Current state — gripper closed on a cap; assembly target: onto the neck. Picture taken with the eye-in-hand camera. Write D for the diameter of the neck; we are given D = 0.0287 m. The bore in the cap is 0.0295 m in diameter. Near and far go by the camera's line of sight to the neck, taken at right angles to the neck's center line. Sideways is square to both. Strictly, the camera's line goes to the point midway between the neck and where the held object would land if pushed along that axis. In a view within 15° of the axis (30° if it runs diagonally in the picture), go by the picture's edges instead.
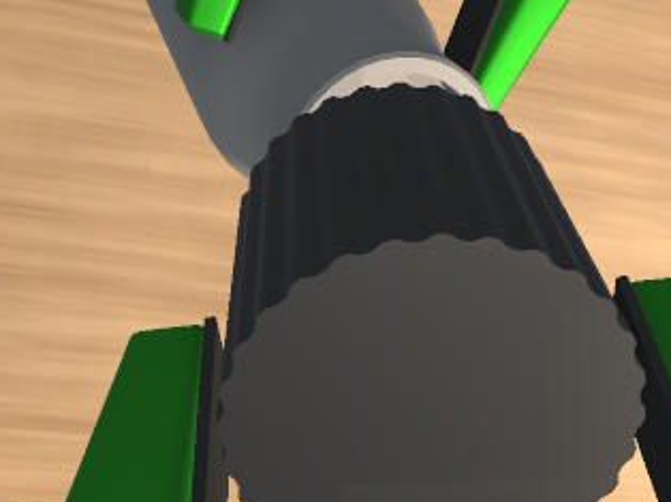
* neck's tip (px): [395, 162]
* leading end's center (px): [396, 227]
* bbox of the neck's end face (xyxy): [287, 57, 494, 261]
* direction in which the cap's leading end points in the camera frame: [-0.05, -0.32, 0.94]
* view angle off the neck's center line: 33°
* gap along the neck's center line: 1.6 cm
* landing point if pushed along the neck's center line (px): [349, 165]
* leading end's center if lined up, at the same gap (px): [447, 222]
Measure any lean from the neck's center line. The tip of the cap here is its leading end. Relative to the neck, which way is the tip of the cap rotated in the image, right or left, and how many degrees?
Right, 14 degrees
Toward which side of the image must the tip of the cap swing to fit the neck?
Left
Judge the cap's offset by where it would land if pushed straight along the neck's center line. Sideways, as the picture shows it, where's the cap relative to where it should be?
Too far left
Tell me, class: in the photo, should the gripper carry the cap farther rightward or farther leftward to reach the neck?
It should carry it farther rightward.
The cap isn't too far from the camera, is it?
No, it isn't.
